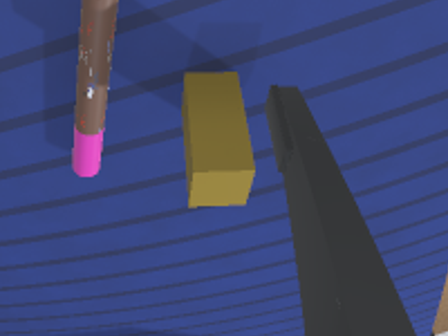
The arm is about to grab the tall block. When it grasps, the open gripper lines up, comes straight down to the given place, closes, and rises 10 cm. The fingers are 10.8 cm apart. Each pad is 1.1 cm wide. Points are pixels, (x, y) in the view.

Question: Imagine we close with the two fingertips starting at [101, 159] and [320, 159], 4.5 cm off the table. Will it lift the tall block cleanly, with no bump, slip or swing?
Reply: Yes
